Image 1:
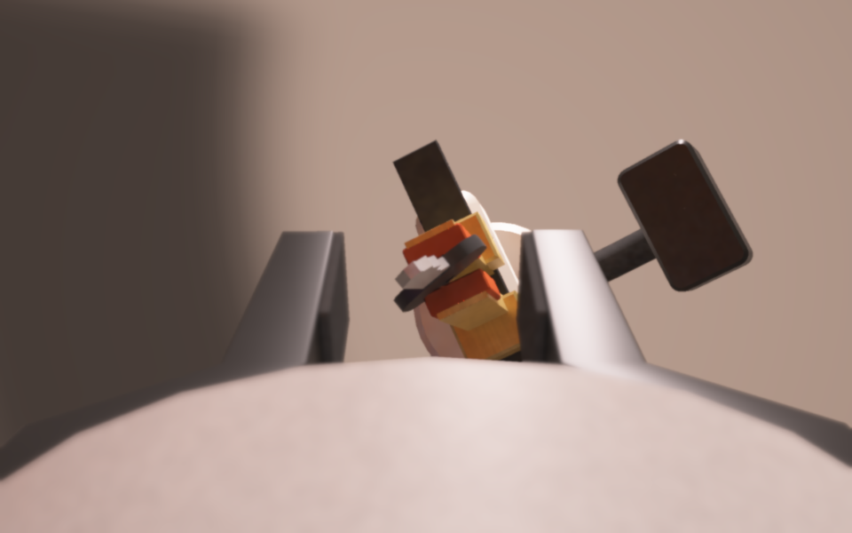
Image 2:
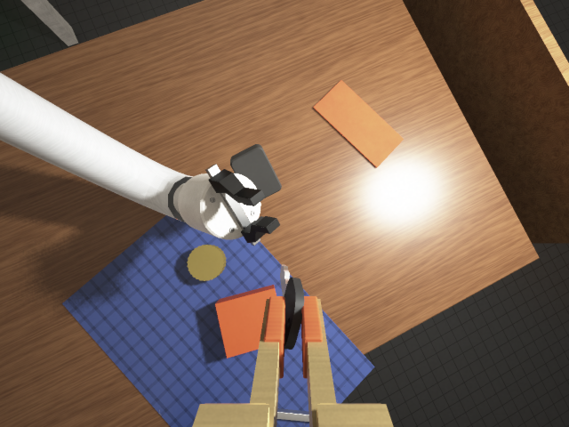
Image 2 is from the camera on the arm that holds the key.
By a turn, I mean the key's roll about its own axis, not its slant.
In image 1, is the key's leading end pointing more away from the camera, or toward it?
toward
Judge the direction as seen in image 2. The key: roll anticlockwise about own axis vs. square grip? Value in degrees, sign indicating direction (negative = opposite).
-14
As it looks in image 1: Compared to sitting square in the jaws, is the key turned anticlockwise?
yes
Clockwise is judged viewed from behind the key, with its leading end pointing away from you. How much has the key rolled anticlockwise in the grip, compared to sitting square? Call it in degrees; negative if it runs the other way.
-14
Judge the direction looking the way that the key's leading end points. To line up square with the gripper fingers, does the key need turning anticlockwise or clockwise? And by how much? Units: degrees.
anticlockwise, 14°
